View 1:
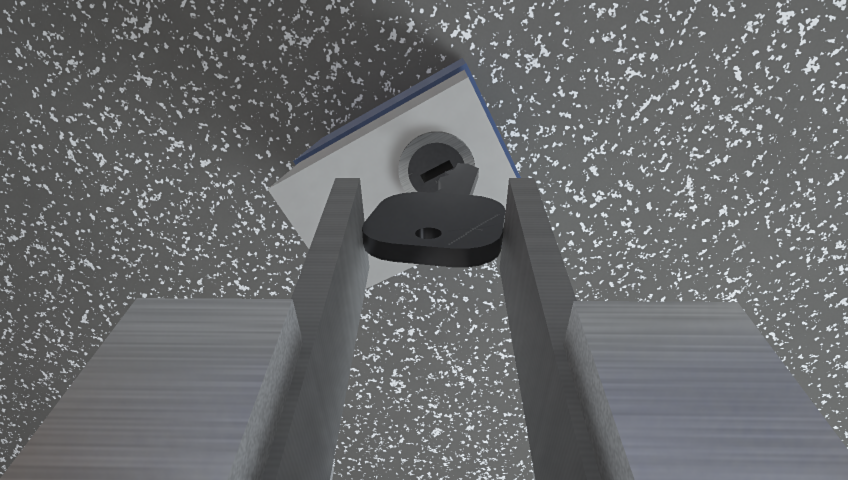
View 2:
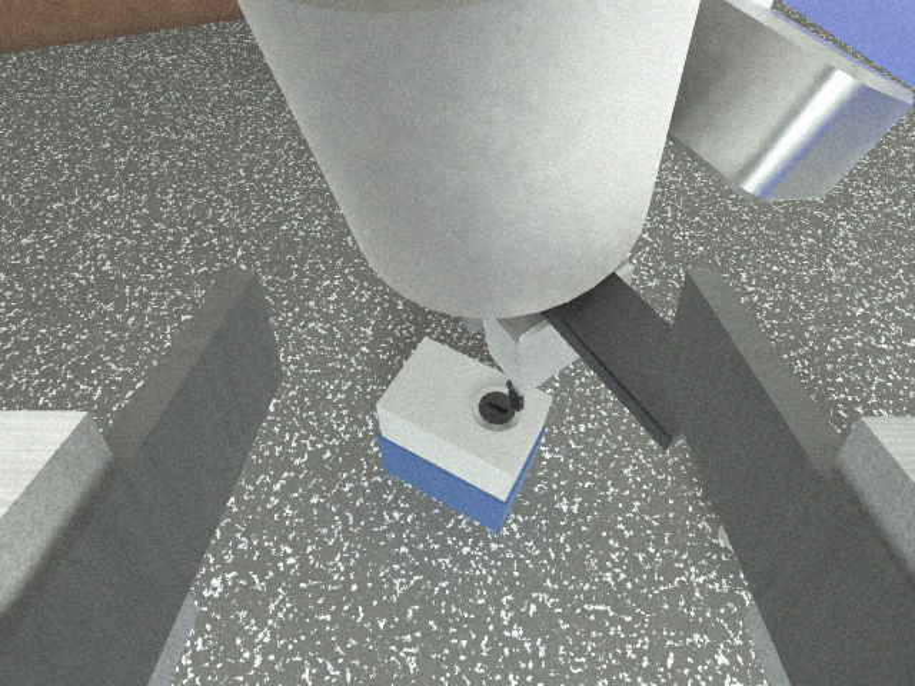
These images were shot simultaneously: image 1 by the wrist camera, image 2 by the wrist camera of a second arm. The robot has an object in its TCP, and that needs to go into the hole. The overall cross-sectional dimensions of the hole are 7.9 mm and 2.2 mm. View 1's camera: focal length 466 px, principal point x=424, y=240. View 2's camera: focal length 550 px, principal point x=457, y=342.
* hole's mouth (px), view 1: x=436, y=171
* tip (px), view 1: x=462, y=167
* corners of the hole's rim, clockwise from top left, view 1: x=419, y=174, x=449, y=159, x=453, y=167, x=424, y=182
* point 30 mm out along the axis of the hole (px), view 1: x=433, y=215
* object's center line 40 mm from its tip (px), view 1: x=425, y=248
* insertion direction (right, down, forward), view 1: [0.05, -0.40, 0.92]
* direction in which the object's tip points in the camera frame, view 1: [0.21, -0.43, 0.88]
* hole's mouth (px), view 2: x=497, y=407
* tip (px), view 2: x=514, y=407
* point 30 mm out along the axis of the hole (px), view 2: x=505, y=363
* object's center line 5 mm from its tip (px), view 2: x=514, y=399
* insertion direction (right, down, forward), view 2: [-0.03, 0.57, 0.82]
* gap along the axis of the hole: 7.0 mm
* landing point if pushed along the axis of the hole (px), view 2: x=512, y=416
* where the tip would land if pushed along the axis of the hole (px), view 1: x=461, y=160

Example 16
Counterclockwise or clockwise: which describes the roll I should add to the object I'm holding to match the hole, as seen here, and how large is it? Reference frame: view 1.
Counterclockwise, 28°.

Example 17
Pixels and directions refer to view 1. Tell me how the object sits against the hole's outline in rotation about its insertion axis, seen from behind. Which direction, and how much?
Clockwise, 28 degrees

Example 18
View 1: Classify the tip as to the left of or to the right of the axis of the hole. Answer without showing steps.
right

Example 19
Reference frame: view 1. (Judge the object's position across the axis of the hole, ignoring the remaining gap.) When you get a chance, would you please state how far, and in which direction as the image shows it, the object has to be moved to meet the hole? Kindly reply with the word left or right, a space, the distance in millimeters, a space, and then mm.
left 5.9 mm

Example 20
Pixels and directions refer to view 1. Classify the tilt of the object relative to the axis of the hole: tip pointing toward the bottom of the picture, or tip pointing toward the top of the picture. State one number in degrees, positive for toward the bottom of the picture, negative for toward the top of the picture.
-3

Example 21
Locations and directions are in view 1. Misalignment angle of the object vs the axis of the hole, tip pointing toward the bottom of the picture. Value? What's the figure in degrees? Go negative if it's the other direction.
-3

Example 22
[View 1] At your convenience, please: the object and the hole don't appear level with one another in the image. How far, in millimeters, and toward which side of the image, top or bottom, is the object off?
Toward the top, 2.8 mm

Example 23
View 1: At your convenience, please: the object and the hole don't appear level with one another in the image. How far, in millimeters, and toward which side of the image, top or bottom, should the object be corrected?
Toward the bottom, 2.8 mm

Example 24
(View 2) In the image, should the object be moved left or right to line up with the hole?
Left
